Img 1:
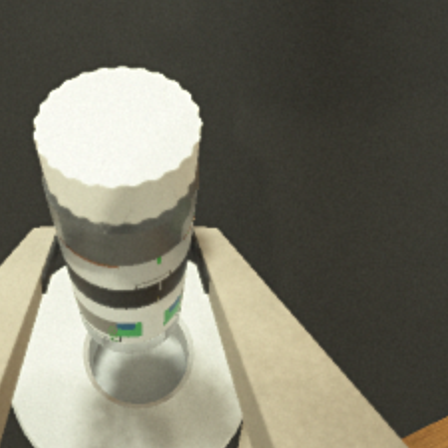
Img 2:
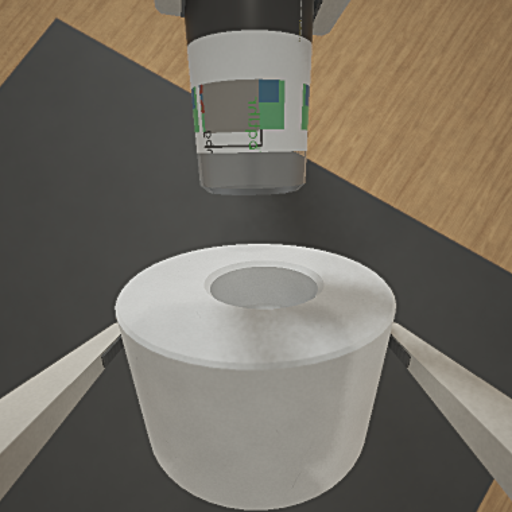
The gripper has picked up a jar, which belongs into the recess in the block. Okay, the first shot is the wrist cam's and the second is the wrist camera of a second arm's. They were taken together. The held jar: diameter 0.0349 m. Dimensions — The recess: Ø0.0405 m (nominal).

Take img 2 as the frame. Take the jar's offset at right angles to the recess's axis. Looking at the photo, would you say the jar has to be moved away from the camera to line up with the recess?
No
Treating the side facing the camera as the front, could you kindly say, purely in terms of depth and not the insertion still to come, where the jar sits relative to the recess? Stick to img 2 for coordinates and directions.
Behind it
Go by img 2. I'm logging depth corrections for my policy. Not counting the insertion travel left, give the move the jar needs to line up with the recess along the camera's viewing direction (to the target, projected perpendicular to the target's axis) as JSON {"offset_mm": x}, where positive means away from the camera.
{"offset_mm": -4.8}
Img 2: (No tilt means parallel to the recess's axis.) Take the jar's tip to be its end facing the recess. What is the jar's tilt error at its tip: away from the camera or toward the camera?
The tip is off by 2° toward the camera.
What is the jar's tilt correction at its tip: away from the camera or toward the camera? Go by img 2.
The tip needs 2° away from the camera.
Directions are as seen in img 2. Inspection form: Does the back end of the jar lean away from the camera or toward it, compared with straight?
The back end leans 2° away from the camera.
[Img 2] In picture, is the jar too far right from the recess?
No
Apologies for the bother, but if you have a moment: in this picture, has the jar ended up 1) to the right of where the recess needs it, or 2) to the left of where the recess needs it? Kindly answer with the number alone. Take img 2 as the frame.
2
